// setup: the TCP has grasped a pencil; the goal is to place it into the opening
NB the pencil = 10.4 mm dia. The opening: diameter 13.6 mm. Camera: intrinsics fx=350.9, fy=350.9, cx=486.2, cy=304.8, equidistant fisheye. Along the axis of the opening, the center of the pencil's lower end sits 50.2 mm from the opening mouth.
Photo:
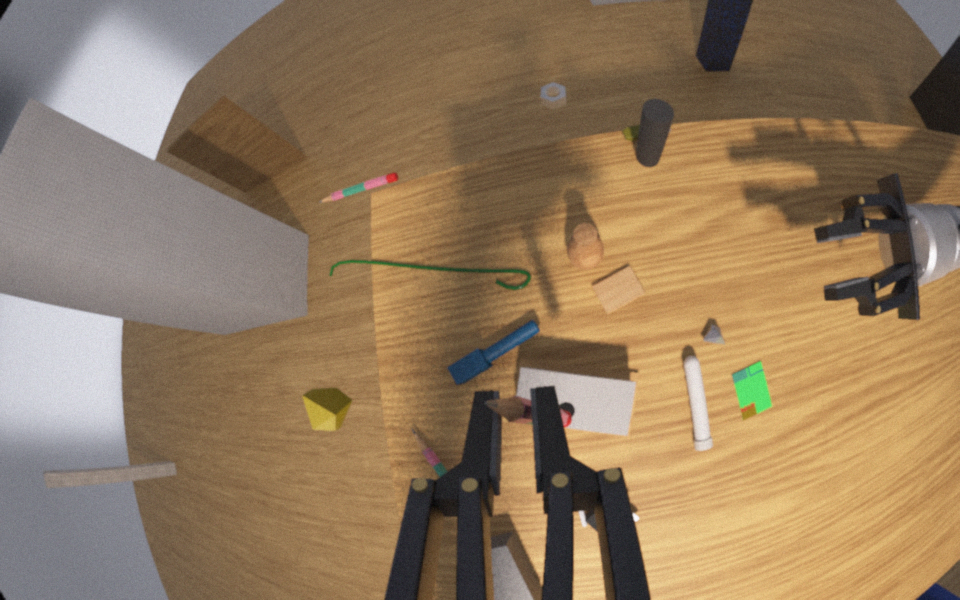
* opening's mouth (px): [566, 410]
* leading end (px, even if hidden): [564, 419]
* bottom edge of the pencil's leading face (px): [563, 426]
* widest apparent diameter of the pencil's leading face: 14 px
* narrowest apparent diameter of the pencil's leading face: 13 px
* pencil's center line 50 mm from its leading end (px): [541, 414]
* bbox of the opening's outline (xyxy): [556, 401, 575, 419]
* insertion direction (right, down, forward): [0.27, 0.16, 0.95]
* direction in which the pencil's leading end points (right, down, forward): [0.42, 0.34, 0.84]
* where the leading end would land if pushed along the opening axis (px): [567, 408]
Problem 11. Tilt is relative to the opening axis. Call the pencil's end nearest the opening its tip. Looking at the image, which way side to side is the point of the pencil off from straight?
Right
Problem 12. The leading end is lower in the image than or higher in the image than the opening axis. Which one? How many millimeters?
higher, 2 mm
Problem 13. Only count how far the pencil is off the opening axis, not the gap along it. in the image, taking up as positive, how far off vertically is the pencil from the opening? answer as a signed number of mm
+2 mm
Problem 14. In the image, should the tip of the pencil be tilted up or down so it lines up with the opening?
up
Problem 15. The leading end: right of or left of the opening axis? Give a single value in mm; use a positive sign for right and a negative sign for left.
+1
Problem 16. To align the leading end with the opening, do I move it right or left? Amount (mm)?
left, 1 mm
